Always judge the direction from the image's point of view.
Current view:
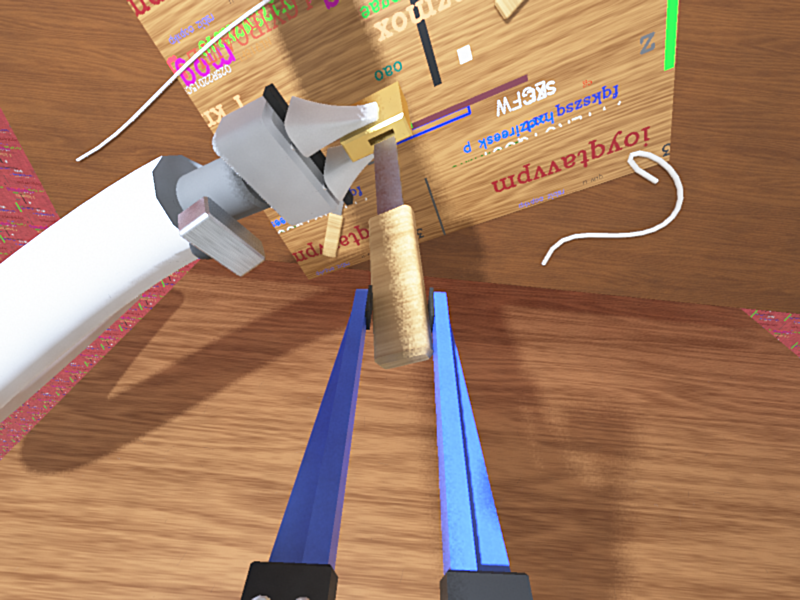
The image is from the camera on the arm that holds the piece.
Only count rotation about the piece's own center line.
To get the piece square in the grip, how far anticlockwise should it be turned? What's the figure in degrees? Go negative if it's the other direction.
-25
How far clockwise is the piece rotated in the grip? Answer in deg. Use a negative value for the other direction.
-25
